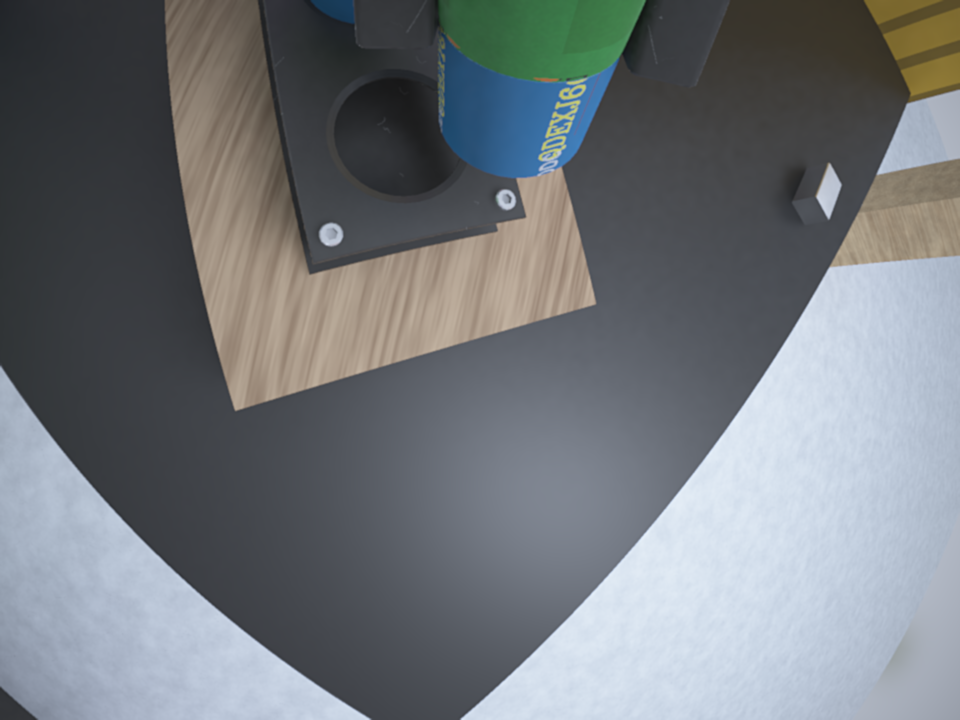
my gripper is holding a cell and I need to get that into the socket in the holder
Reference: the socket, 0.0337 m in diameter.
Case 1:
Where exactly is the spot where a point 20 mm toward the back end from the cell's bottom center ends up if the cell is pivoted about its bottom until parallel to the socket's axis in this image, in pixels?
[556, 79]
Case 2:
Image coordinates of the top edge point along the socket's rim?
[404, 75]
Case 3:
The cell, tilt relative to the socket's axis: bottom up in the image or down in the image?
down
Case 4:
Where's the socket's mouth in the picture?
[401, 132]
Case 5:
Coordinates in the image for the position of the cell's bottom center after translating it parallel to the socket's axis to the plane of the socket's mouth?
[477, 148]
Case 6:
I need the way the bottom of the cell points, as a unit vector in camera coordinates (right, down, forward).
[-0.06, 0.16, 0.99]
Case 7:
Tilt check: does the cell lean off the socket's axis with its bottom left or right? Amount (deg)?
18° right
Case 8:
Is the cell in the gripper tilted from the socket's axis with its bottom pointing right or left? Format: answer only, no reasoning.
right
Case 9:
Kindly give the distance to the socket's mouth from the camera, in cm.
13.1 cm
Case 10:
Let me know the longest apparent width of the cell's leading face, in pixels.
146
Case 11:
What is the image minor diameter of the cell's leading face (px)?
112
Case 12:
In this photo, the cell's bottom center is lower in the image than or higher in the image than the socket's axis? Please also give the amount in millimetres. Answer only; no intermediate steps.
1.8 mm lower
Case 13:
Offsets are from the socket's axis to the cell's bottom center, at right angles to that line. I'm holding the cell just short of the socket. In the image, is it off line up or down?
down
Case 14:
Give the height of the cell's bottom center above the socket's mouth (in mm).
21.2
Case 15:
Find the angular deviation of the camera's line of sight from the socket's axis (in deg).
26
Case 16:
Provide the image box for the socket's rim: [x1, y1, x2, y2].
[334, 75, 463, 195]
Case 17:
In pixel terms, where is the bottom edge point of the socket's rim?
[398, 195]
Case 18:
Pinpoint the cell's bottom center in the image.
[512, 117]
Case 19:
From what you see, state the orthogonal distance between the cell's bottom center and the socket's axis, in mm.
20.6
